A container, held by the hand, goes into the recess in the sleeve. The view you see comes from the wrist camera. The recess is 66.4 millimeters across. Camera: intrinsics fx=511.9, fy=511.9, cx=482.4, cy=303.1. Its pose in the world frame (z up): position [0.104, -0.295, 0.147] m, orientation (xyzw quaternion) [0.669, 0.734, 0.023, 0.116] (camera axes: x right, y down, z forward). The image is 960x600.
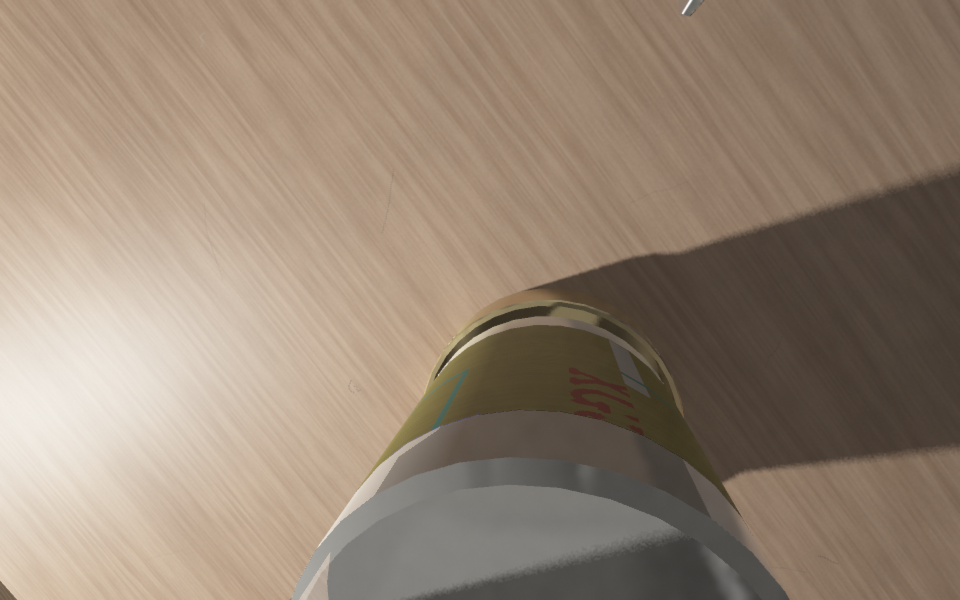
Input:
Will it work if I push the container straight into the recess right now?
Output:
Yes. It's lined up and straight, so slide it straight in.
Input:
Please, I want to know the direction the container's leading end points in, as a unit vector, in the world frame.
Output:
[0.00, 0.00, -1.00]
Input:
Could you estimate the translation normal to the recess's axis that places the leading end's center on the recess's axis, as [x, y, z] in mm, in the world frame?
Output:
[1.2, 0.3, 0.0]
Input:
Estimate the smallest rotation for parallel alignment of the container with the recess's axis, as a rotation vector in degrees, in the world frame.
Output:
[0, 0, 0]
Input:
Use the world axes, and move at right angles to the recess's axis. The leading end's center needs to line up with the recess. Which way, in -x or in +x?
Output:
+x
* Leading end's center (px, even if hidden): (547, 435)
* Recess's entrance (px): (548, 428)
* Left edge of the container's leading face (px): (434, 427)
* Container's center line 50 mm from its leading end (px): (540, 574)
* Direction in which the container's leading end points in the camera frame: [0.14, -0.19, 0.97]
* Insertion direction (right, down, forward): [0.14, -0.19, 0.97]
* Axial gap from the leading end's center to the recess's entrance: 0.7 cm
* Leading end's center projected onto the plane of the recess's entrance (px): (547, 423)
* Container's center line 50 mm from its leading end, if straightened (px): (541, 574)
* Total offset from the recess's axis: 0.1 cm
